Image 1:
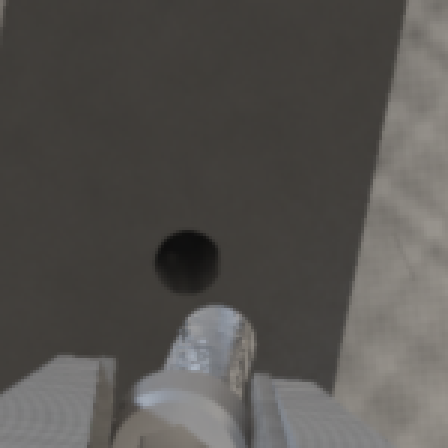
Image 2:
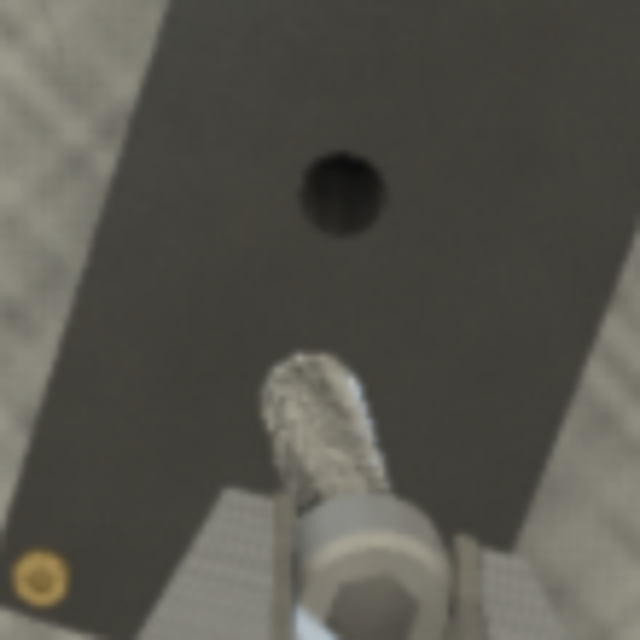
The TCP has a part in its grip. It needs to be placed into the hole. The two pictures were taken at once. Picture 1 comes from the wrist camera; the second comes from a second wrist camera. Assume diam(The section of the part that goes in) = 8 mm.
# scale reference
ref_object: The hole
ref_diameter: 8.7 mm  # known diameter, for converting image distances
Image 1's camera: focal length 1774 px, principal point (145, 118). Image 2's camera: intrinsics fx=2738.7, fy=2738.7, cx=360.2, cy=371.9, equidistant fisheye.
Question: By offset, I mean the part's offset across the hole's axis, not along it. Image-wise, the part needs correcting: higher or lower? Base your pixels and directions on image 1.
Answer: Lower
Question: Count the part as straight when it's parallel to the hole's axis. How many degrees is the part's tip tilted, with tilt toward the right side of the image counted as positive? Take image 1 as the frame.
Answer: 10°
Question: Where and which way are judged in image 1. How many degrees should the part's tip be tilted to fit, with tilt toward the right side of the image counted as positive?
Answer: -10°
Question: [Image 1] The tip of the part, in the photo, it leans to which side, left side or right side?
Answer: right
